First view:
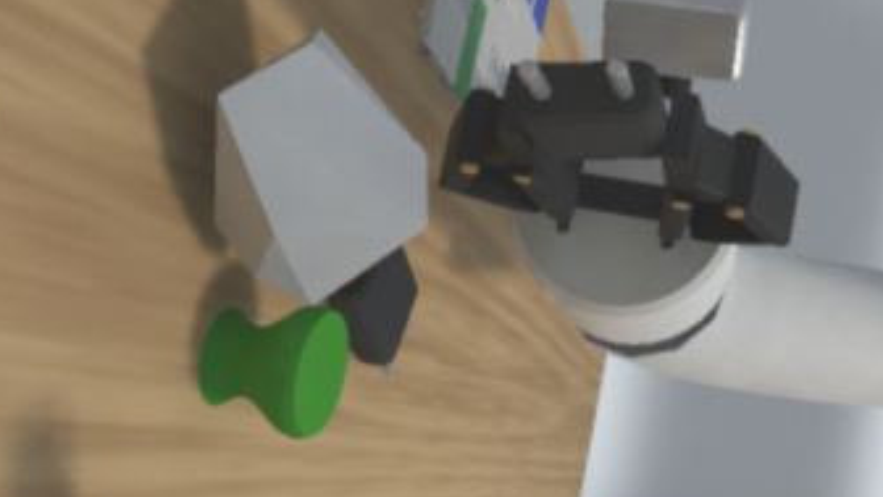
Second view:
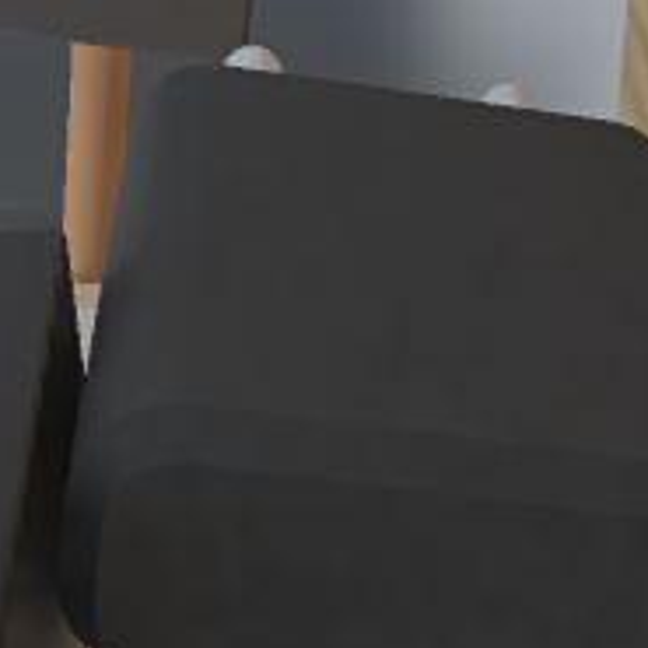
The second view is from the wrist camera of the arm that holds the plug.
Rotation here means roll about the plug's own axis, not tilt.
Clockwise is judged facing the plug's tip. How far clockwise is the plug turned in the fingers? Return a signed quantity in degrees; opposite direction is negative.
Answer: -10

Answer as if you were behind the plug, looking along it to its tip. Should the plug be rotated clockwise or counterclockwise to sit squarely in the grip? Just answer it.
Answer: counterclockwise

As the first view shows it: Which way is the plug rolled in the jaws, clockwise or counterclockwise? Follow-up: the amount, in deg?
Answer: counterclockwise, 10 deg
